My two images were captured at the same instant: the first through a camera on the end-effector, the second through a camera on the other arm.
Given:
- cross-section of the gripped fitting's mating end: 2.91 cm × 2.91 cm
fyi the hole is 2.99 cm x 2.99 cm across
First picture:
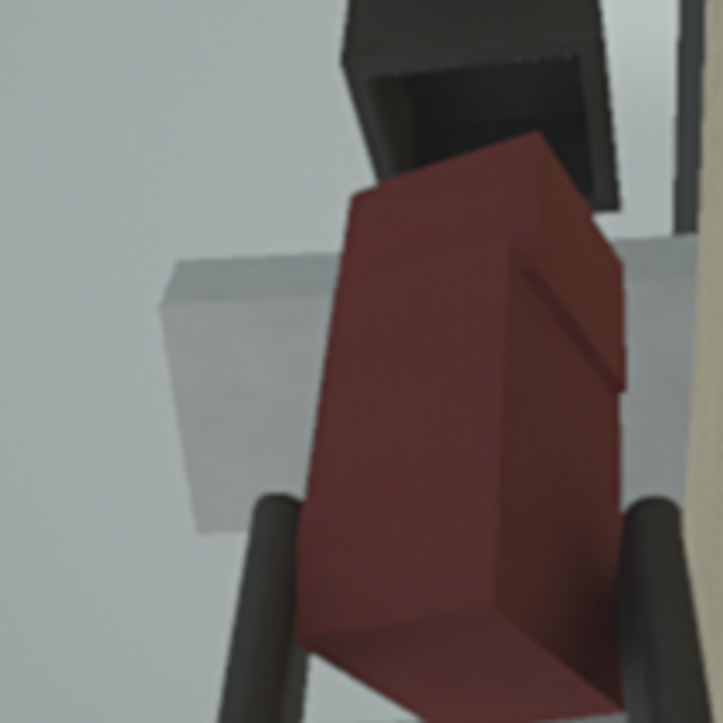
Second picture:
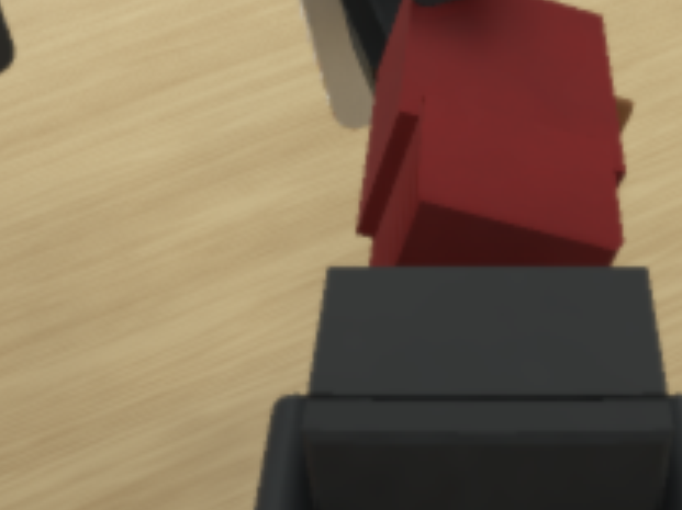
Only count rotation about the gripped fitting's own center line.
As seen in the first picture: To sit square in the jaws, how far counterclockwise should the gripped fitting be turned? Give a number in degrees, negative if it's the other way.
-28
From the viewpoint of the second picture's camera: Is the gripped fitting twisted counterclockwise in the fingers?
No
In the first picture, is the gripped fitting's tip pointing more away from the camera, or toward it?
Away
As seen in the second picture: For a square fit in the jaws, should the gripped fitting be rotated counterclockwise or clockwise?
Counterclockwise
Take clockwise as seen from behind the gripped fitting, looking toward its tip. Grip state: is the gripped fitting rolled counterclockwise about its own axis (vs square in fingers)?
Yes
